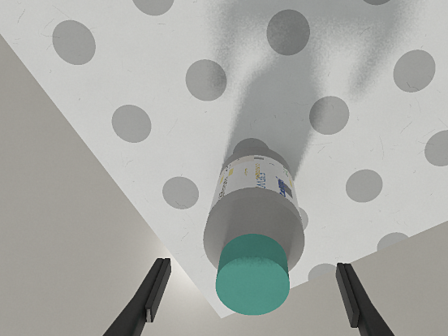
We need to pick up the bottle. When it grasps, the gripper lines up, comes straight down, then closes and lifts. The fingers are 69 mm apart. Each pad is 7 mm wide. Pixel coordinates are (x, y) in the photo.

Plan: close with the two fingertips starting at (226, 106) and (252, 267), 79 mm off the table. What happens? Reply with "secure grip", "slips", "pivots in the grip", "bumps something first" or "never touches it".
bumps something first
